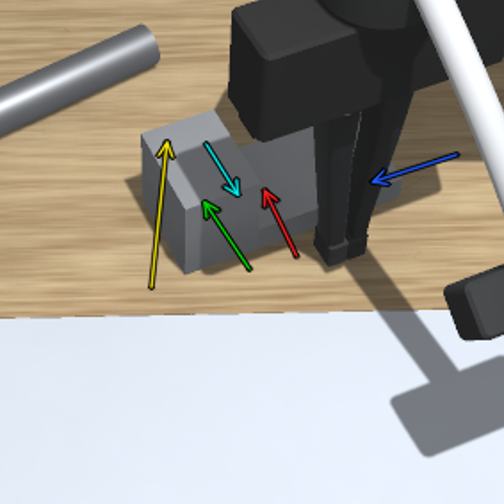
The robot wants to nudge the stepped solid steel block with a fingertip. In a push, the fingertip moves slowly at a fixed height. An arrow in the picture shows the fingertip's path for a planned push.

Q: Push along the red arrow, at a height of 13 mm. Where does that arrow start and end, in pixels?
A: From (296, 256) to (264, 190)

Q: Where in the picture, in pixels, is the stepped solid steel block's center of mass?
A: (241, 186)

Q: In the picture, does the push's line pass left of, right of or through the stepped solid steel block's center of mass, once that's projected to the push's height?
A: Right of it

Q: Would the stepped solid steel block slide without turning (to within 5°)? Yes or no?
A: No
